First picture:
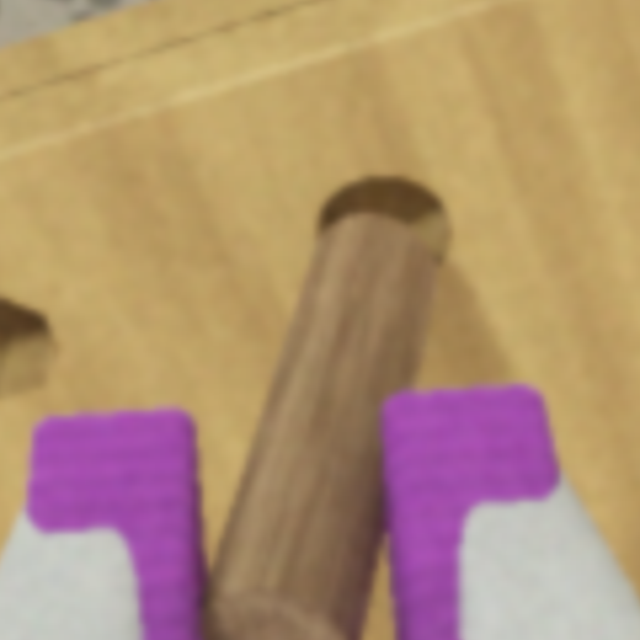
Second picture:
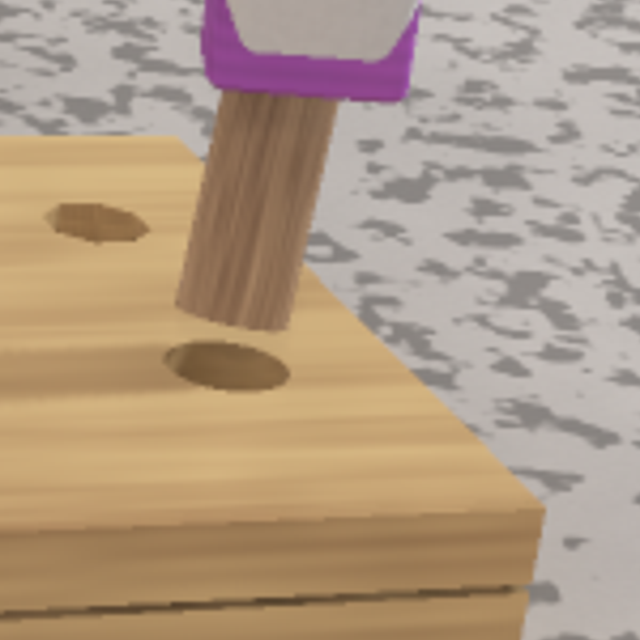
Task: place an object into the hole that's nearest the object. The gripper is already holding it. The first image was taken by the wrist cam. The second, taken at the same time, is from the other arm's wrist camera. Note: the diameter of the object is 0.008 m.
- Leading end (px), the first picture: [374, 272]
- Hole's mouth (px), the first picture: [383, 234]
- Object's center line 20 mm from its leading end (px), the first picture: [316, 490]
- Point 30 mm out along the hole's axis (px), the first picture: [409, 623]
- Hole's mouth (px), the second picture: [226, 366]
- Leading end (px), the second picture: [231, 315]
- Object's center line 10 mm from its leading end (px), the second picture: [262, 175]
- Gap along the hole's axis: 3.5 mm
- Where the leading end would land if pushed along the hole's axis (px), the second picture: [224, 362]
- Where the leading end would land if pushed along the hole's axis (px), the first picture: [372, 236]
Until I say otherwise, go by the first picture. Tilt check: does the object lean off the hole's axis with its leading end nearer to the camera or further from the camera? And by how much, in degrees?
6 deg further
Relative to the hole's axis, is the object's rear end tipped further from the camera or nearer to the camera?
Nearer
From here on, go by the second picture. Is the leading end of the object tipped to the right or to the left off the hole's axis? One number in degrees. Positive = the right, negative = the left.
-4
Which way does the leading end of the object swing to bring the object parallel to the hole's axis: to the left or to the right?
Right
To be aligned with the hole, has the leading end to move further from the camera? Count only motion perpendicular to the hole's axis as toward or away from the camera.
No
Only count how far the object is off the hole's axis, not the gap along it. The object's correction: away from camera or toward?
Toward the camera.
